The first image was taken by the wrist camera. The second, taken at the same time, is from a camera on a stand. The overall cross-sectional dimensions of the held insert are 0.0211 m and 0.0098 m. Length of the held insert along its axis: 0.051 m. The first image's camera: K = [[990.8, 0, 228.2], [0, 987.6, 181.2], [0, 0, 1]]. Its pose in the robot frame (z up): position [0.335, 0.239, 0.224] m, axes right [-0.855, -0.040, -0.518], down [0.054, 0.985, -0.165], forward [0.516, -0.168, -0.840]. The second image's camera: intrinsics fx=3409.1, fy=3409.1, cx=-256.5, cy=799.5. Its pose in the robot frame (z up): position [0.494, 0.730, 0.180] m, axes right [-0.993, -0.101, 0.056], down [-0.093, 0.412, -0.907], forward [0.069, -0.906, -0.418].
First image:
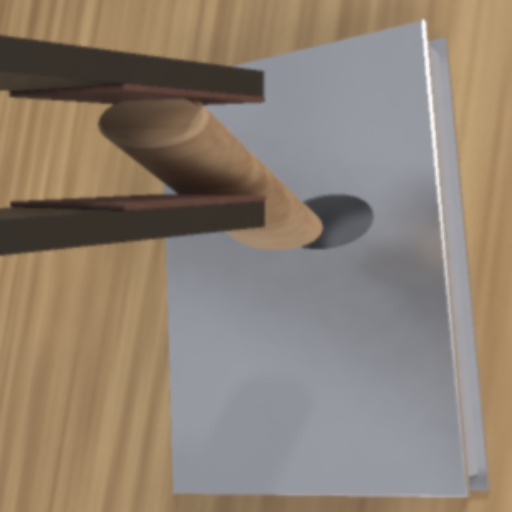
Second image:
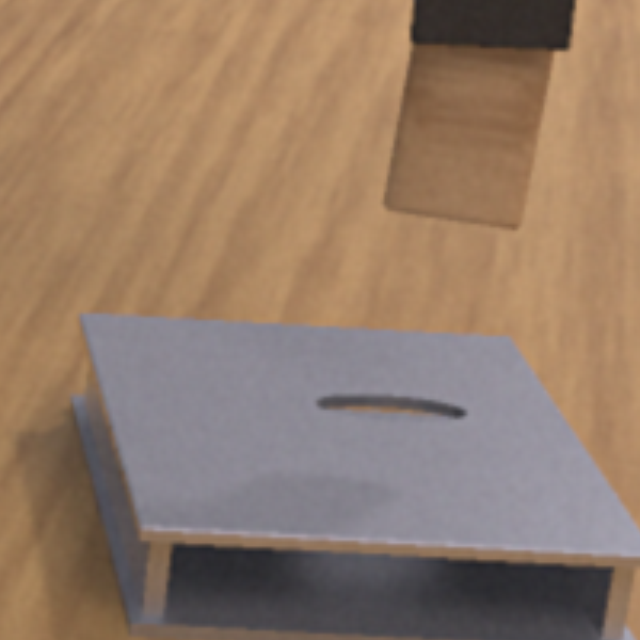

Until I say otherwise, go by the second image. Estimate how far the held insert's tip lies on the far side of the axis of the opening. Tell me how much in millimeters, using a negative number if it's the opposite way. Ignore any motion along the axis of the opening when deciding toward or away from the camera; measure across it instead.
-5.2

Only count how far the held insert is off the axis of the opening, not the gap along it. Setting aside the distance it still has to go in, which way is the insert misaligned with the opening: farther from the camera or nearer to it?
Nearer

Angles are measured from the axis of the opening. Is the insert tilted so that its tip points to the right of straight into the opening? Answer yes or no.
no

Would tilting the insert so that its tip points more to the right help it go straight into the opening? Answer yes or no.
yes

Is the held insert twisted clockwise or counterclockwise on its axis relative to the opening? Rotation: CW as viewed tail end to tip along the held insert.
clockwise

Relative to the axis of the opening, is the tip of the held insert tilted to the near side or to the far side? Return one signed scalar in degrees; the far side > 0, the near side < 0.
-13

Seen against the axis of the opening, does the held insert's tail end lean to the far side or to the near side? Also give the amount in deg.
13 deg to the far side
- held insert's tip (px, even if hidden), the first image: [275, 228]
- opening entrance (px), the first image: [325, 221]
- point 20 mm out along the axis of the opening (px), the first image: [285, 209]
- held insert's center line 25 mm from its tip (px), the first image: [220, 180]
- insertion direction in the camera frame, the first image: [0.52, 0.16, 0.84]
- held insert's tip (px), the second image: [450, 220]
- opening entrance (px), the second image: [390, 408]
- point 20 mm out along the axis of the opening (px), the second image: [408, 284]
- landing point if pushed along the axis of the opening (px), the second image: [421, 421]
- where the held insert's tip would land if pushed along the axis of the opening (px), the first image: [342, 245]

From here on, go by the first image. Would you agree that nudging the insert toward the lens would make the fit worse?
Yes
